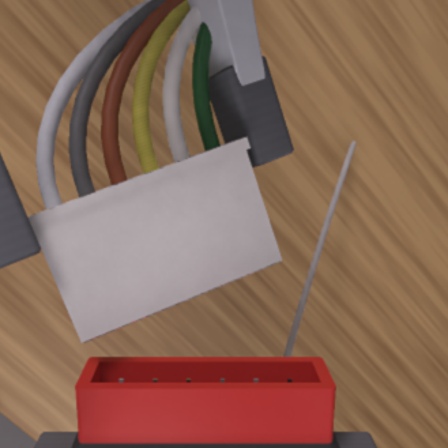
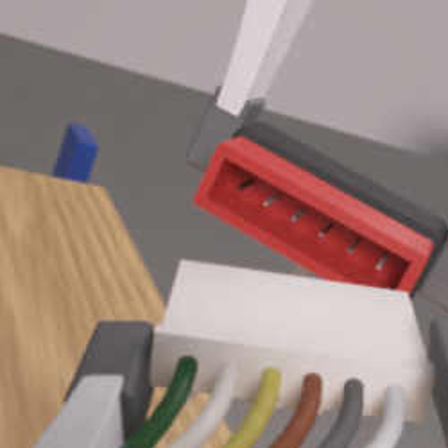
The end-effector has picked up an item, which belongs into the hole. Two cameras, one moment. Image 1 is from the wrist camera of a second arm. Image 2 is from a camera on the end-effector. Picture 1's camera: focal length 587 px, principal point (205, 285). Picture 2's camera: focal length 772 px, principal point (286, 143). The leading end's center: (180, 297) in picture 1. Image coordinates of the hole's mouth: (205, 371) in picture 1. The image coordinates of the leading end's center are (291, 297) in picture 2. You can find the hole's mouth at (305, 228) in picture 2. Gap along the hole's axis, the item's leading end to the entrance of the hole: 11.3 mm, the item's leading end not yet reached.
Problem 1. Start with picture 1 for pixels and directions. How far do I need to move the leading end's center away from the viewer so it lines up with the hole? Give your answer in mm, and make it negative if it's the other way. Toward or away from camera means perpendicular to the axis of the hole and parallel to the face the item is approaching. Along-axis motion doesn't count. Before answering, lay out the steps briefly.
Picture 1: leading end at (180, 297), hole at (205, 371)
Picture 2: leading end at (291, 297), hole at (305, 228)
Let g be the gap along the axis, d the offset away from picture 1's camera, and s the offset to the right in picture 1
s ≈ -4.4 mm
In picture 1 it looks 13.6 mm out along the axis: 0.91 g + 0.42 d + 0.01 s = 13.6
In picture 2 it looks 9.6 mm out along the axis: 0.36 g + 0.87 d + 0.34 s = 9.6
Solving: g = 11.3 mm, d = 8.1 mm
Answer: -8.1
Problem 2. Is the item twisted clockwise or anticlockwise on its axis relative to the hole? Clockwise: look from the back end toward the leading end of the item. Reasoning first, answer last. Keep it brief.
Across its leading end, its midline runs from (81, 338) to (274, 258)
Matched to the hole, that would run from (83, 330) to (281, 263)
So it's rolled about 15° anticlockwise
Answer: Anticlockwise
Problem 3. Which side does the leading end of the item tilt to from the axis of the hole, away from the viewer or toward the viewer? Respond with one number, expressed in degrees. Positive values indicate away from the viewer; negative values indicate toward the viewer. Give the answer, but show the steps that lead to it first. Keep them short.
If it were straight, the item would be seen about 73° from end-on
It's seen about 76° from end-on
Its back end leans 76 - 73 = 3° away from the viewer, so its leading end points toward the viewer
Answer: -3
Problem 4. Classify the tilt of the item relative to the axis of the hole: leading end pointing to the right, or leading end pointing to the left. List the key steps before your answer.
Leading end at (180, 297)
20 mm back along its center line: (142, 194)
If it were straight, that would be at (179, 188)
The difference has a component of 37.6 px to the left
At about 5.67 px/mm, that's 37.6 / 5.67 = 6.6 mm
Its back end leans asin(6.6 / 20) = 19° that way, so its leading end points to the right
Answer: Right
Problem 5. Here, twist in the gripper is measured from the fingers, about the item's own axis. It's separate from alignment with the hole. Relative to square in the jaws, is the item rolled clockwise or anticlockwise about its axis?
Clockwise
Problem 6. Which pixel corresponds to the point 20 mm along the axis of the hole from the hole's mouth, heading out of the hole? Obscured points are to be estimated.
(205, 262)
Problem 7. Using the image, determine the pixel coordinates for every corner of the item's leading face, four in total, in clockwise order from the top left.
(80, 333), (266, 256), (282, 261), (82, 344)
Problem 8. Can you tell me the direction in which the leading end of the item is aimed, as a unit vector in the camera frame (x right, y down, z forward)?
[0.33, 0.91, 0.23]
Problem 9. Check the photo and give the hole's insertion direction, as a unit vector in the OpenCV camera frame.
[0.00, 0.96, 0.28]
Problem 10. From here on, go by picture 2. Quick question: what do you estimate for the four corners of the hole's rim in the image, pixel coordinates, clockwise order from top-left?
(224, 157), (411, 262), (389, 303), (206, 197)
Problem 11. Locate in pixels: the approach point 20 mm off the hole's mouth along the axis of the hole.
(272, 258)
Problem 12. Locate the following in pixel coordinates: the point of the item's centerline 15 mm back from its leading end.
(291, 346)
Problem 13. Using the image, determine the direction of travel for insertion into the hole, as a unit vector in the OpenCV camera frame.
[0.29, -0.13, 0.95]
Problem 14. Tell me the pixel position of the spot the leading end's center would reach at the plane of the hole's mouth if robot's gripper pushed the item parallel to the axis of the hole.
(308, 277)
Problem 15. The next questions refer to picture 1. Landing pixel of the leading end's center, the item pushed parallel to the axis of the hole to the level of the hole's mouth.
(181, 353)
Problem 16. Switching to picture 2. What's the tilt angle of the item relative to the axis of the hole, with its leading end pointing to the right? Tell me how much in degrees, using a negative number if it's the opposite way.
-16
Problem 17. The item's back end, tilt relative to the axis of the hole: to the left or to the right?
Right
